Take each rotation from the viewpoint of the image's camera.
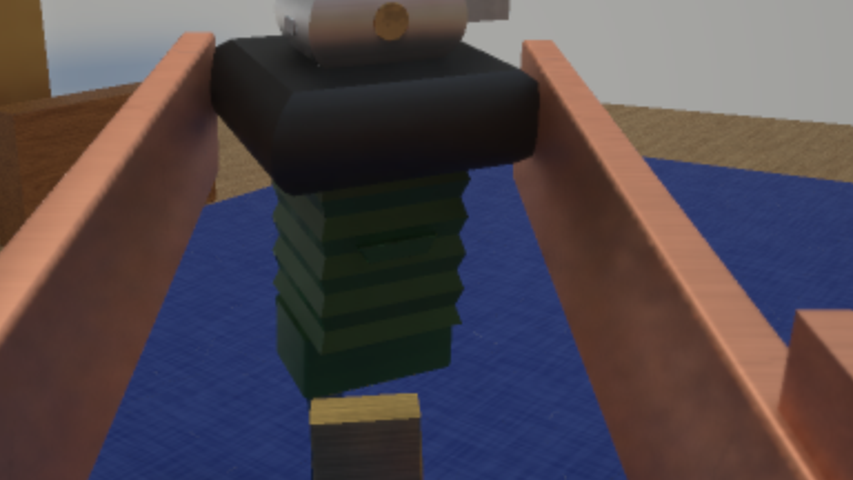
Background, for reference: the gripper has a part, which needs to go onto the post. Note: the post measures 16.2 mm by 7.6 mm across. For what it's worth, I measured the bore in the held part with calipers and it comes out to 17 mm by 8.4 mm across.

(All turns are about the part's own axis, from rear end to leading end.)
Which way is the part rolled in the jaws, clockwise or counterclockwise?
Counterclockwise
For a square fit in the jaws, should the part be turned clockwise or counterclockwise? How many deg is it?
Clockwise, 23°
